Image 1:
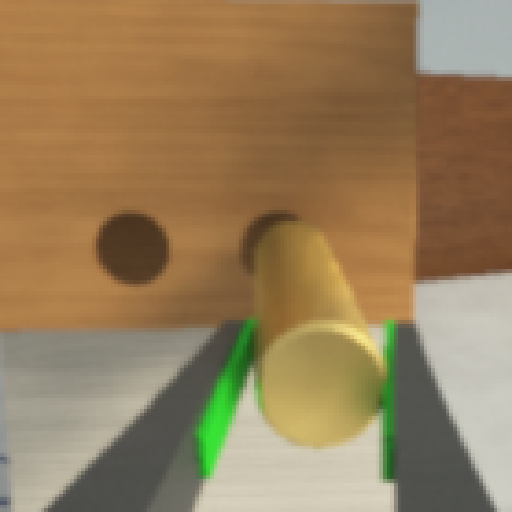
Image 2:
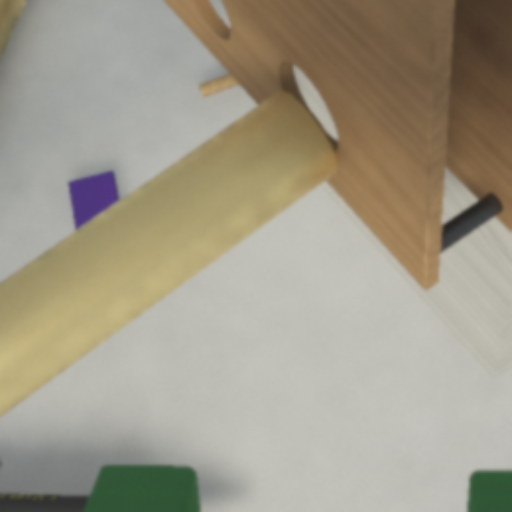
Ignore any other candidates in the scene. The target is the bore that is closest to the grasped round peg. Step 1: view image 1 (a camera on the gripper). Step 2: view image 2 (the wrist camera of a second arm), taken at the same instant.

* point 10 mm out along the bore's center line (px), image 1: (277, 254)
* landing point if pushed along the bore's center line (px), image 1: (292, 254)
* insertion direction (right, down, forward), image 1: [-0.07, -0.16, 0.98]
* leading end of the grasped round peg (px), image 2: (309, 130)

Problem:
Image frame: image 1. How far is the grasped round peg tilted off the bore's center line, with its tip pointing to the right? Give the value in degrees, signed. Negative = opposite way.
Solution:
-3

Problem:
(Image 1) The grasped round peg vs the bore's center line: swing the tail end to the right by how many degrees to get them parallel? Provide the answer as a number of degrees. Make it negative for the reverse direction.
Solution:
-3
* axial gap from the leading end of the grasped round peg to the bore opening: 3 mm
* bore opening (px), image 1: (278, 249)
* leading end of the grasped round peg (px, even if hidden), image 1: (292, 255)

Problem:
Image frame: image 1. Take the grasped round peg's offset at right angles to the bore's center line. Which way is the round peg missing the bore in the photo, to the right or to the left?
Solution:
It's missing it to the right.

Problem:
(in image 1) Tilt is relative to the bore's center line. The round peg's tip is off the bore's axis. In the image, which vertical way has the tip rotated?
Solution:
Up

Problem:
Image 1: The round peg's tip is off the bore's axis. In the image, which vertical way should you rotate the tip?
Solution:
Down
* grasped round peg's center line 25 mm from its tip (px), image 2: (212, 199)
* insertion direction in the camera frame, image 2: [0.80, -0.54, 0.26]
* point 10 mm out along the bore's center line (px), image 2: (268, 131)
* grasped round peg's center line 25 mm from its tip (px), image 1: (296, 273)
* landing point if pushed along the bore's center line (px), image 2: (319, 124)
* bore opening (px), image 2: (307, 107)

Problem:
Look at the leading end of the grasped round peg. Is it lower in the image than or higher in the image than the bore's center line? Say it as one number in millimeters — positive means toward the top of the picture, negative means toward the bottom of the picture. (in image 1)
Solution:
-2

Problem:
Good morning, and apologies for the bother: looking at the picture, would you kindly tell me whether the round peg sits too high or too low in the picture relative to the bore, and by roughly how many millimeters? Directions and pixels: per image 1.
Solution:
Too low, by 2 mm

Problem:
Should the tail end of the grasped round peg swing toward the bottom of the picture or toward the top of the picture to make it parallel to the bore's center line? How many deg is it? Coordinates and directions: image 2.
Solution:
4° up

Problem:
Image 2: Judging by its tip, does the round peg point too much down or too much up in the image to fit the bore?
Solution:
up
